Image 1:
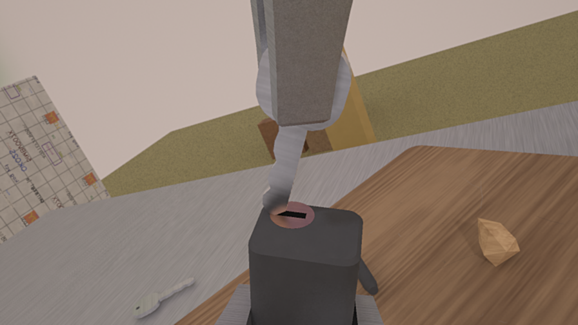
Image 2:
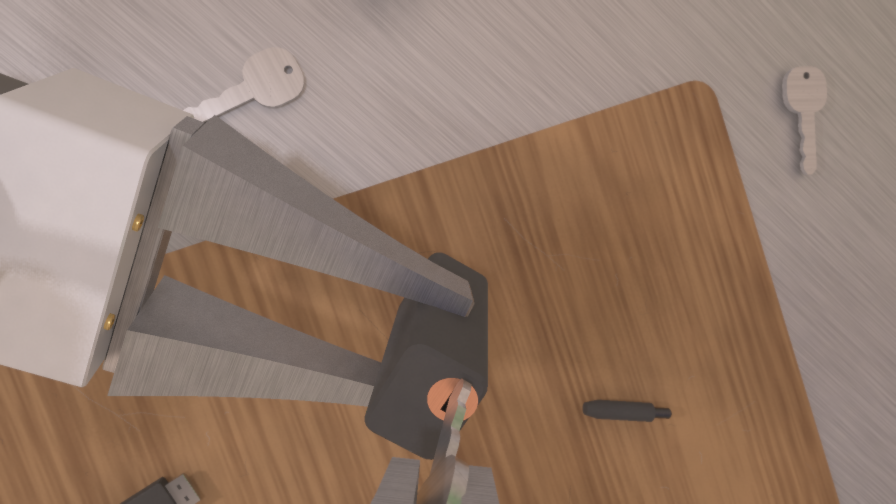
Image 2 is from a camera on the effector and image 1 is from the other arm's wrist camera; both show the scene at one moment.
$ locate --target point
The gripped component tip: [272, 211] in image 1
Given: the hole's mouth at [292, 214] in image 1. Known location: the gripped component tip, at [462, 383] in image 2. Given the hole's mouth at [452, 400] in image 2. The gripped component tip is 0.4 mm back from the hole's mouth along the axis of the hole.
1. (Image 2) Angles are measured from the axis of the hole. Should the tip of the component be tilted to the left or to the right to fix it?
The tip should be tilted to the left.
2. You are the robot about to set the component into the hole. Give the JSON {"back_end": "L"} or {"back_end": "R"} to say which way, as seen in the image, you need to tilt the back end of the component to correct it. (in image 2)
{"back_end": "R"}
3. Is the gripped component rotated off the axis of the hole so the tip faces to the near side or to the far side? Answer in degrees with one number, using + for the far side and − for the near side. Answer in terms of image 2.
-10
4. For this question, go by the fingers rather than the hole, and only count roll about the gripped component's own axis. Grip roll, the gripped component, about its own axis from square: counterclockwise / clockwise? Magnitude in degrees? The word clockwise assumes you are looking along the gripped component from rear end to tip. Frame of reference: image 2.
clockwise, 26°
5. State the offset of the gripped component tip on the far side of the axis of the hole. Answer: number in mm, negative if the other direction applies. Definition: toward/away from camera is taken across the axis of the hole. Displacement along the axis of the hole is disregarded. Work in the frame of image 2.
-6
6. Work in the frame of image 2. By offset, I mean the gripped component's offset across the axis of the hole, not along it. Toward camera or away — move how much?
6 mm away from the camera.
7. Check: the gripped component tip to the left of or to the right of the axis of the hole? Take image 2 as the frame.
right
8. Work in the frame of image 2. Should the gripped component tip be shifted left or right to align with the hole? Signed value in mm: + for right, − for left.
-3
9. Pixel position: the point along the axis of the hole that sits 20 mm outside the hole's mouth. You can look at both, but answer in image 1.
[293, 162]
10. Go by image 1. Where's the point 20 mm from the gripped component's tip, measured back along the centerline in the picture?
[283, 162]
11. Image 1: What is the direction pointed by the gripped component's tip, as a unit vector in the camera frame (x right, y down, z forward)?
[-0.20, 0.82, 0.54]
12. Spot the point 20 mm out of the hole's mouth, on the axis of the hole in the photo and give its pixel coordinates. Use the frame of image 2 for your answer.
[448, 441]
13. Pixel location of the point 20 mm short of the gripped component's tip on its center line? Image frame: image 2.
[451, 432]
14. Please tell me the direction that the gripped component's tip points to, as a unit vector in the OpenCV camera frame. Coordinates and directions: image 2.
[0.18, -0.48, 0.86]
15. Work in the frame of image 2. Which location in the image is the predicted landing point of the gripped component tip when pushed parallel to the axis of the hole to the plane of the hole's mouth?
[463, 382]
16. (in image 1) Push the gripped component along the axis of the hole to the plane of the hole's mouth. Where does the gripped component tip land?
[272, 212]
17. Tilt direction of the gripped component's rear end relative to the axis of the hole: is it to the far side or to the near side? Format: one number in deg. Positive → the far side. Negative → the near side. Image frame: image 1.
-4
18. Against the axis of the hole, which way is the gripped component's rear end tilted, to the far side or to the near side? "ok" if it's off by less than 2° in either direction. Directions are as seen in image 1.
near side
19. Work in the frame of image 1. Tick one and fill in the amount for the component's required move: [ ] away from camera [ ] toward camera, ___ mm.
Toward camera, 1 mm
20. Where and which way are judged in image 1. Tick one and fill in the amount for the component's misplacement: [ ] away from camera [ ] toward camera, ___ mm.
Away from camera, 1 mm
